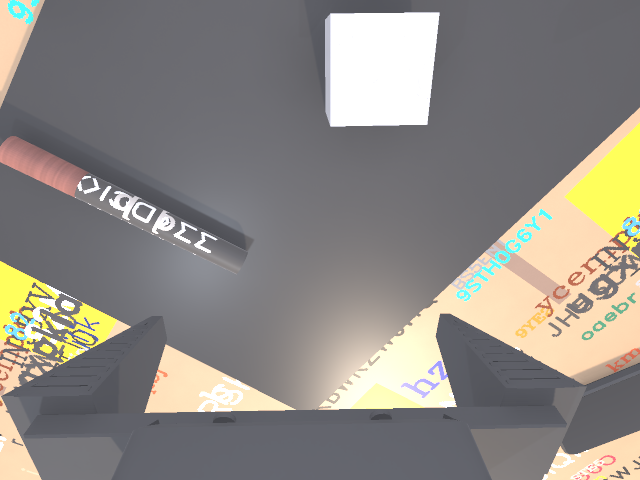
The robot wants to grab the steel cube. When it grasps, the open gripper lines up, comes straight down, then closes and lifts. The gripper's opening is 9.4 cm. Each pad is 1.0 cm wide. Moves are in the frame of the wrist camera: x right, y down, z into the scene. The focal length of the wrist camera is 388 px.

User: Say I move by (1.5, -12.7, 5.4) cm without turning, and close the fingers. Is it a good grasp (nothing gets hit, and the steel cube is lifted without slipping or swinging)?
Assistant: Yes

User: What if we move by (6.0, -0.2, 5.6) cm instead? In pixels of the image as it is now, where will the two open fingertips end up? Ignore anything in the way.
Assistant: (334, 297) and (524, 296)
